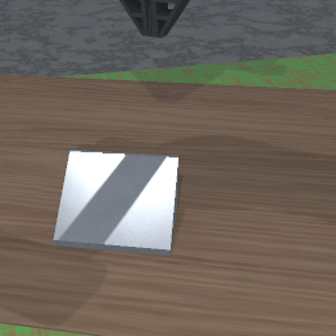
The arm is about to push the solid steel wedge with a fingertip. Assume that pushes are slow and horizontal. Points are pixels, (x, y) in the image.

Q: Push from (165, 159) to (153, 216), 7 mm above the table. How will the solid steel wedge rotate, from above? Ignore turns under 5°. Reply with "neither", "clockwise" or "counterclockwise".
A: clockwise
